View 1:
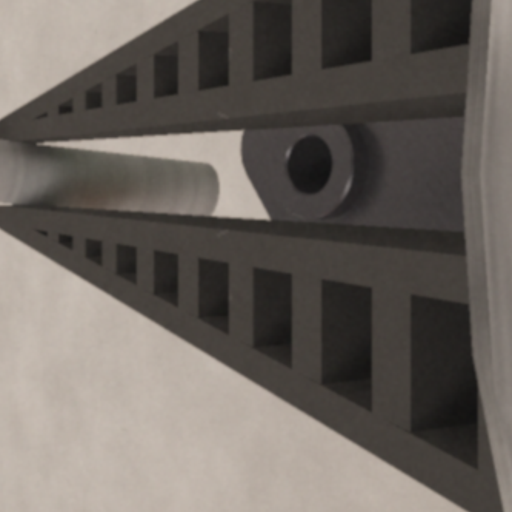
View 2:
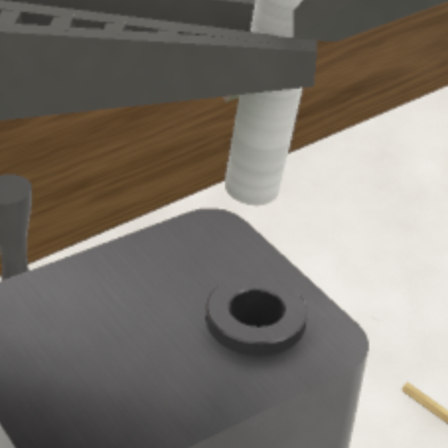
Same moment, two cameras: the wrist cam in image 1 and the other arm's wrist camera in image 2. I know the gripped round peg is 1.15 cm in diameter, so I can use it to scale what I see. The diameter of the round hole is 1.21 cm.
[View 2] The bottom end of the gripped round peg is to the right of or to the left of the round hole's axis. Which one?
left

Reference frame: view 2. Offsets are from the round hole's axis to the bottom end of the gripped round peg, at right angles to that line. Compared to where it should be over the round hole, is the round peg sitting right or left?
left

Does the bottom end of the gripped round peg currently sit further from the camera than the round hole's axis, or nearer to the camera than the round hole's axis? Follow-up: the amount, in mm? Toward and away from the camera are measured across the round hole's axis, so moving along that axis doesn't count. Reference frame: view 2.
further, 6.2 mm

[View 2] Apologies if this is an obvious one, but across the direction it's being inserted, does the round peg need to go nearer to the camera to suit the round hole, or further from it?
nearer

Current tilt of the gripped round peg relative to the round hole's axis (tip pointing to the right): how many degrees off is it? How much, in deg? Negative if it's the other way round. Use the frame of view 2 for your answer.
-5

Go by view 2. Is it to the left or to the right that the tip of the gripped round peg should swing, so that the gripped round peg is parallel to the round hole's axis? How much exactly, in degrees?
right, 5°

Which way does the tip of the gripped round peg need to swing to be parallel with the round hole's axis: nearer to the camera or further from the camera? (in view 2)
nearer
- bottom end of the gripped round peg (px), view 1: (202, 192)
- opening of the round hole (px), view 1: (307, 164)
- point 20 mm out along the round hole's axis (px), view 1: (225, 161)
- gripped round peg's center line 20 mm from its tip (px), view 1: (105, 182)
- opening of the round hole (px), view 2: (256, 307)
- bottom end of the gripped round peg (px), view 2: (251, 187)
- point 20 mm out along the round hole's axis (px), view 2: (263, 236)
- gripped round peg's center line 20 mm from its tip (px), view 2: (267, 109)
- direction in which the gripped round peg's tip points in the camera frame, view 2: [-0.09, 0.70, 0.71]
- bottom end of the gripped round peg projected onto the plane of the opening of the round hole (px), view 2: (243, 287)
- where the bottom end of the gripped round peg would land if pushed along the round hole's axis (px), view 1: (319, 195)
